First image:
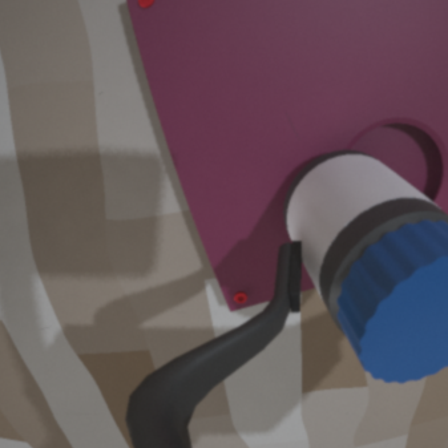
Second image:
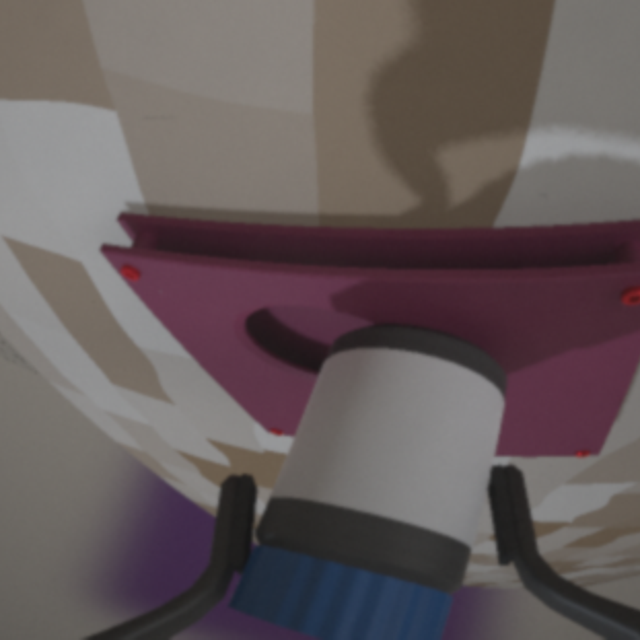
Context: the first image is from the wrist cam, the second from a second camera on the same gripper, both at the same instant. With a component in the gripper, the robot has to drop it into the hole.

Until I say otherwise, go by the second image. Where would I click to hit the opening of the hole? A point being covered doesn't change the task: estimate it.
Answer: (326, 352)
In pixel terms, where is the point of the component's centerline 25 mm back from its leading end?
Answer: (385, 479)
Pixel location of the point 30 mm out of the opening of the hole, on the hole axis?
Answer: (289, 485)
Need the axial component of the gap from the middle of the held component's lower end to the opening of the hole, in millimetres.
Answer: 1.7
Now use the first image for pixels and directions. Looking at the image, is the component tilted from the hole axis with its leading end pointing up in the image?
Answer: yes
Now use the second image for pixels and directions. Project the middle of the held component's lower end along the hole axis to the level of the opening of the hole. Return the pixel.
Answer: (420, 356)
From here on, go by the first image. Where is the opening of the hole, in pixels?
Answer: (395, 180)
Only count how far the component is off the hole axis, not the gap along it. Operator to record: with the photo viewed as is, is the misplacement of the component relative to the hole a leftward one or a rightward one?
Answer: Leftward
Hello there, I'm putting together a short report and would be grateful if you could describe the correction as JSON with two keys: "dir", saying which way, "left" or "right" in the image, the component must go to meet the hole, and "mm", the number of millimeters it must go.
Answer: {"dir": "right", "mm": 19.2}
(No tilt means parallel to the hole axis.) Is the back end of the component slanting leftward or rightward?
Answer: It slants rightward.
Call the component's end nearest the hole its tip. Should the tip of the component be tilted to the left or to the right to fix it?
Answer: The tip should be tilted to the right.
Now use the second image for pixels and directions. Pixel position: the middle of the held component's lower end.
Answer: (419, 364)
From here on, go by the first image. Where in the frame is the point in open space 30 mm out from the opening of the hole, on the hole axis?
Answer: (441, 219)
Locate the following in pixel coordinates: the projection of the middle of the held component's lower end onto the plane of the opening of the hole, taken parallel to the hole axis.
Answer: (336, 200)
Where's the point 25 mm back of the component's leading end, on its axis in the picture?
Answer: (372, 244)
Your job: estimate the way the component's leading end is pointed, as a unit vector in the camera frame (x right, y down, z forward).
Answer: [-0.30, -0.47, 0.83]
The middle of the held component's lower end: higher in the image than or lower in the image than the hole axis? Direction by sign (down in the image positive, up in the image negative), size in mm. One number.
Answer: +5.5
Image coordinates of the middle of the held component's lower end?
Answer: (338, 203)
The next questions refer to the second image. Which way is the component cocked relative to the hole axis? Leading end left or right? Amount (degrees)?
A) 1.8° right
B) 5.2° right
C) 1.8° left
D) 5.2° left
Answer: B
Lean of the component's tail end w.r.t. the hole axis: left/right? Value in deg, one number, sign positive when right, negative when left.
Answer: -5.2
